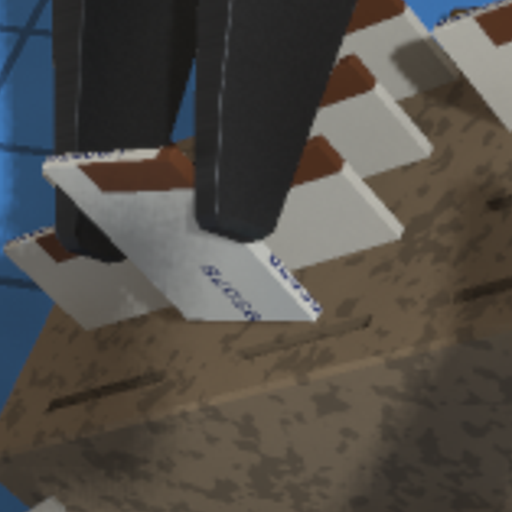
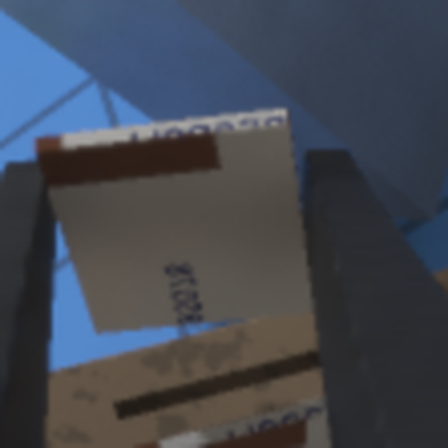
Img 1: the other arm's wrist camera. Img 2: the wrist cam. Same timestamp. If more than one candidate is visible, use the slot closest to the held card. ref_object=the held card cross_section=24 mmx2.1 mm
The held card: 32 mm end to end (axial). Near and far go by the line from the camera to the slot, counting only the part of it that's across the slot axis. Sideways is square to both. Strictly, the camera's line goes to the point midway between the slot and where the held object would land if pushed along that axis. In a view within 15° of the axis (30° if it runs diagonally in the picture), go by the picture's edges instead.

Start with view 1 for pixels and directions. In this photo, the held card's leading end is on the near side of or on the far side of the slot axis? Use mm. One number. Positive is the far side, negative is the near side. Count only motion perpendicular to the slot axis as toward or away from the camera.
-3

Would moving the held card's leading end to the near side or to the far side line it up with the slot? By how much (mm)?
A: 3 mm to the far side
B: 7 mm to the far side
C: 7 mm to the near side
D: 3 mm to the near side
A

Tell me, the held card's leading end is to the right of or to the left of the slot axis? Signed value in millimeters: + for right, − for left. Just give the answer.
-2

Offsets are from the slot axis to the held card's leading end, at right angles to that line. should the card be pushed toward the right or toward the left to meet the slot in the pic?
toward the right

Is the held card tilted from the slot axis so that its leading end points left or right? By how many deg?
left, 1°

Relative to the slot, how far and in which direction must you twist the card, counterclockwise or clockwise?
Twist it 13° counterclockwise.

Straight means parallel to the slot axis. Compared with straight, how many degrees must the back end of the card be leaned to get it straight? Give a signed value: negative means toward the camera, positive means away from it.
+4°

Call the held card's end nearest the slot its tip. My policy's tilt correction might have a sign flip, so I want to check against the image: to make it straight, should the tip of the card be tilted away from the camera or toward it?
The tip should be tilted toward the camera.

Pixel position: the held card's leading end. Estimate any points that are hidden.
(254,315)

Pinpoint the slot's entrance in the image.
(301,338)

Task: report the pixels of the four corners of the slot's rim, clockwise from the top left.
(238,349), (373,313), (368,327), (232,362)

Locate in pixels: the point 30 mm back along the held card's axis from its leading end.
(116,167)

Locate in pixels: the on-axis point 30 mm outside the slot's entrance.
(162,193)

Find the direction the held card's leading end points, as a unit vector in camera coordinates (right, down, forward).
[0.52, 0.62, 0.58]

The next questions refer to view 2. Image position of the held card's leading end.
(204,316)

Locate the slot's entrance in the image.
(219,384)

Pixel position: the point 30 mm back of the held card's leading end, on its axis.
(163,143)

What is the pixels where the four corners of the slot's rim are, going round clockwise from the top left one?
(112,402), (319,348), (325,366), (117,420)

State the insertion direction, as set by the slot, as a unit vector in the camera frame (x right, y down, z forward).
[0.03, 0.54, 0.84]

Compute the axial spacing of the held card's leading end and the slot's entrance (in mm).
9 mm

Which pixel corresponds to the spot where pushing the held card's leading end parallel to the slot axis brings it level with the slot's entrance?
(209,359)

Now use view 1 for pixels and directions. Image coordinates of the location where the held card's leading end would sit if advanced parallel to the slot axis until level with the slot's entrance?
(295,358)

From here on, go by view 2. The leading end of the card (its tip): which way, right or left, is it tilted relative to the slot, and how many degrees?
Right, 4°

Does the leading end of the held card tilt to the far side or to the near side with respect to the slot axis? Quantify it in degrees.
near side, 1°

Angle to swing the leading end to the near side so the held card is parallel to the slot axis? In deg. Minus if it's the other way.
-1
